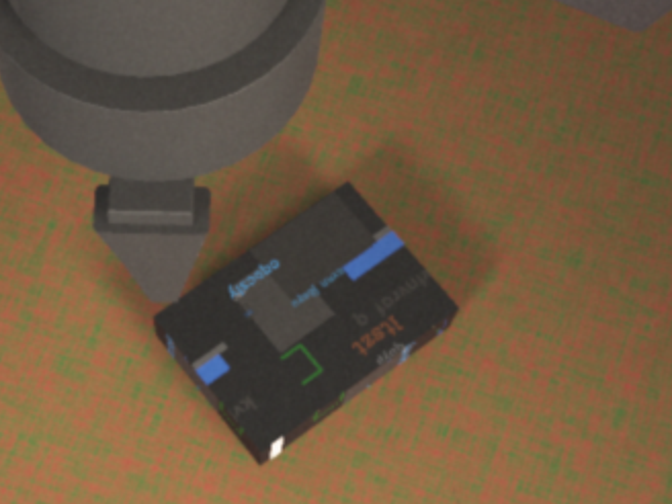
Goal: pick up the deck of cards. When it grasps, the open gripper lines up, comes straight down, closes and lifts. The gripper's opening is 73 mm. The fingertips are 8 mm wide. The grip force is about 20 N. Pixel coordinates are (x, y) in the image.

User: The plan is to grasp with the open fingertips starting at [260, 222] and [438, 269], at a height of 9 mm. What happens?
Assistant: It slips out as the fingers close.
